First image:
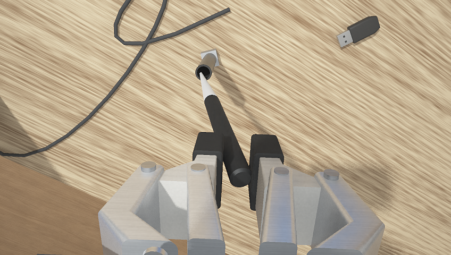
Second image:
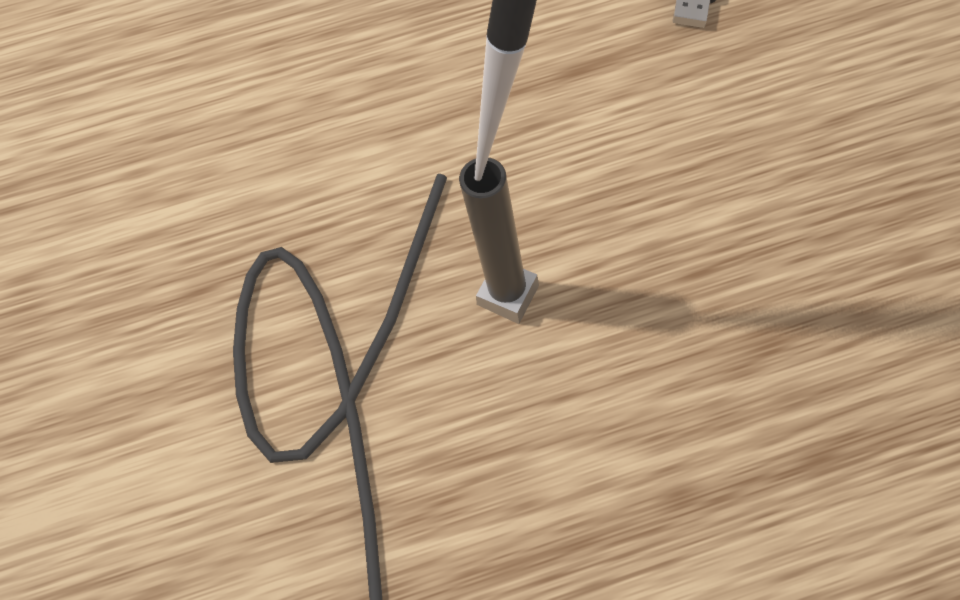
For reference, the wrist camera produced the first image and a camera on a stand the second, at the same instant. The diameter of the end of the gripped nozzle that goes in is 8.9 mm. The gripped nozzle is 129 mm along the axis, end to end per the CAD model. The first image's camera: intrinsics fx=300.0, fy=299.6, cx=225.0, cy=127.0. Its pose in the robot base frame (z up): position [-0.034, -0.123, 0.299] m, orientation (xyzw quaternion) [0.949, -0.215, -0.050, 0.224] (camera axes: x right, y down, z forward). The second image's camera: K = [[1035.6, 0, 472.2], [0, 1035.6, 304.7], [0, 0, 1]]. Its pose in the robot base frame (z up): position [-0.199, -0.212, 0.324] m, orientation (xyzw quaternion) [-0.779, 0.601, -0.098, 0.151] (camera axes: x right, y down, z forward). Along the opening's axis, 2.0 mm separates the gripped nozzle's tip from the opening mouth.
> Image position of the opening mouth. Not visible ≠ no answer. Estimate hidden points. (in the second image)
(482, 176)
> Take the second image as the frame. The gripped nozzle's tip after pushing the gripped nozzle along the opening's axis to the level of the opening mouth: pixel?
(478, 181)
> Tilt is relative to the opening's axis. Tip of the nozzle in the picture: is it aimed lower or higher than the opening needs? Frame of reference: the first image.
higher
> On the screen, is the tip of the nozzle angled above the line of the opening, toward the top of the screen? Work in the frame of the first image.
Yes
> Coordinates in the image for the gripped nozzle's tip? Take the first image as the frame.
(200, 73)
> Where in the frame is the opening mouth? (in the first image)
(203, 72)
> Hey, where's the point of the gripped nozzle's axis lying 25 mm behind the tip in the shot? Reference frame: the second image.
(490, 118)
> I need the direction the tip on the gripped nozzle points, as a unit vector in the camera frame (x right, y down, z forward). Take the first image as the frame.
[-0.19, -0.46, 0.87]
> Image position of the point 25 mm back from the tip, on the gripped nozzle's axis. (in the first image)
(205, 85)
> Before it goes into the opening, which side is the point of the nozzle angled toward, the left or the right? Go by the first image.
It's angled toward the left.
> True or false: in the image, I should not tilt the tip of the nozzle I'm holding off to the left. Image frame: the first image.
True
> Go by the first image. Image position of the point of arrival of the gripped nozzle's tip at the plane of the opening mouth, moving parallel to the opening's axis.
(201, 73)
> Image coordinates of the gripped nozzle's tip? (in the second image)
(477, 177)
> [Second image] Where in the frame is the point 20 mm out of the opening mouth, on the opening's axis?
(473, 135)
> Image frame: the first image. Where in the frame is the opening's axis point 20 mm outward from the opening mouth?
(200, 78)
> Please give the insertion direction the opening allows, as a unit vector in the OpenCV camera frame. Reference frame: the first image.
[0.02, -0.35, 0.93]
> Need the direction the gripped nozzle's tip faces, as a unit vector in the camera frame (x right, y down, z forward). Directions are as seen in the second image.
[-0.11, 0.47, 0.88]
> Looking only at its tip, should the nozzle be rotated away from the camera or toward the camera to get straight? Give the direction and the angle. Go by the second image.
Away from the camera, 2°
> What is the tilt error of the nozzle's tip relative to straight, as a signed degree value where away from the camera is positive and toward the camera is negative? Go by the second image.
-2°
